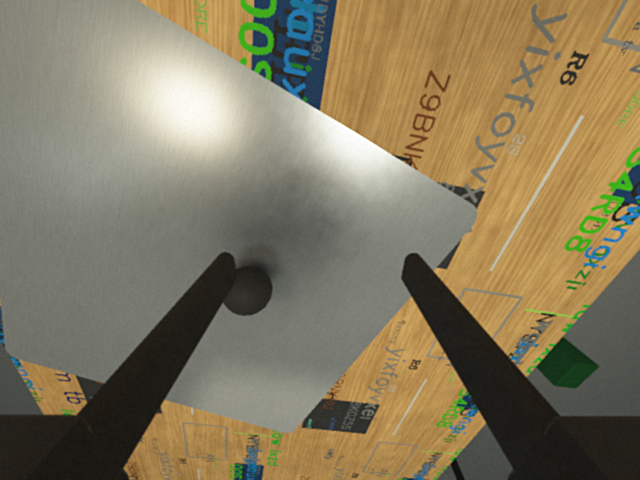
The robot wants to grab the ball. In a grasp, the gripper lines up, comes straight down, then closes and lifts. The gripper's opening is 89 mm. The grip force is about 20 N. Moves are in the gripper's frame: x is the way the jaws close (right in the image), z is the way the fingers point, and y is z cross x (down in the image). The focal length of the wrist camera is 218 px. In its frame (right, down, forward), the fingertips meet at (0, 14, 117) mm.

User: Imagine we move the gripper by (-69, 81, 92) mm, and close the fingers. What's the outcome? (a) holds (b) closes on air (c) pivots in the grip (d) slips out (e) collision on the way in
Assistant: a

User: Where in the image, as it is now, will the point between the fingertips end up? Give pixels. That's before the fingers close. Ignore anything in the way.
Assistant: (255, 286)

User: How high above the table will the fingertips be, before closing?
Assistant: 17 mm
